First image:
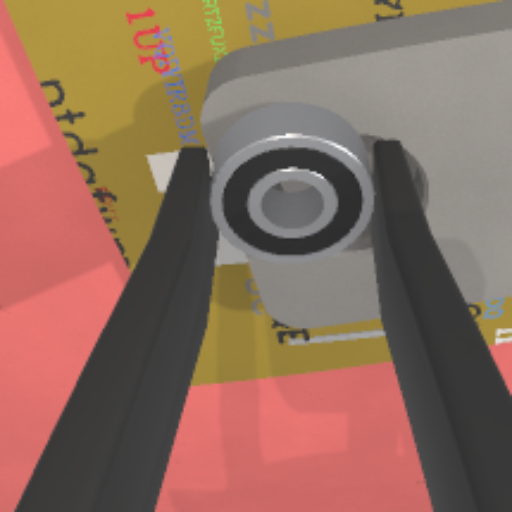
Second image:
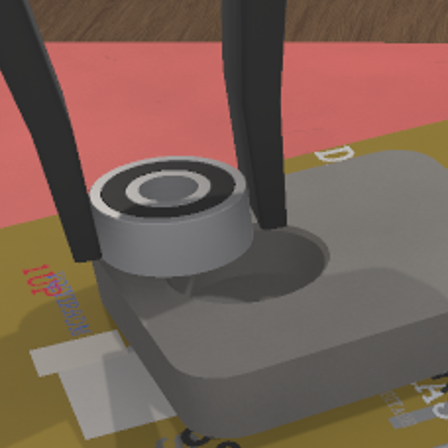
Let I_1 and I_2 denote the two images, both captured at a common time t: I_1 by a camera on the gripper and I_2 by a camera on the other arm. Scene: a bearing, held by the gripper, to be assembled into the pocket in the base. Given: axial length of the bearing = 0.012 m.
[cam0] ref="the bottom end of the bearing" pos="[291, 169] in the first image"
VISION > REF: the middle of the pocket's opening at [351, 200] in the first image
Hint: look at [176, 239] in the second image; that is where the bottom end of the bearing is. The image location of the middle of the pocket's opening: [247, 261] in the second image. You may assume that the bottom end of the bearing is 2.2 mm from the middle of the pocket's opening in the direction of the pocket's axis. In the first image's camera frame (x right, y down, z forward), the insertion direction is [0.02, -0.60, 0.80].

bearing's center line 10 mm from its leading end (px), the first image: [292, 199]
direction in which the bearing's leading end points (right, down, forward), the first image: [-0.01, -0.60, 0.80]
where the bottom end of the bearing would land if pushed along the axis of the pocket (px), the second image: [178, 249]
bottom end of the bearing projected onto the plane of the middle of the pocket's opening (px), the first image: [291, 163]
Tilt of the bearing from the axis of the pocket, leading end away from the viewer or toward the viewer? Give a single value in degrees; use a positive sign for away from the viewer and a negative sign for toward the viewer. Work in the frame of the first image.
0
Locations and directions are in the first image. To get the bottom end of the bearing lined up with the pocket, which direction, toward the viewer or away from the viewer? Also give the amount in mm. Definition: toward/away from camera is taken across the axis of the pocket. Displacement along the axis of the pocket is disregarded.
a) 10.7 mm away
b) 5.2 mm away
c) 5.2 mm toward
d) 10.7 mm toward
a
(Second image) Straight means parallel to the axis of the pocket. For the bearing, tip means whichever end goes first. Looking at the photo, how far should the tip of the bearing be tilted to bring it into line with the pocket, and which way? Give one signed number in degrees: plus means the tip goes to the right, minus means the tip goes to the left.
2°
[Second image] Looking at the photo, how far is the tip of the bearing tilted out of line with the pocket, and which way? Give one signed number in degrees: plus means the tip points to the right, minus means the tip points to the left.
-2°
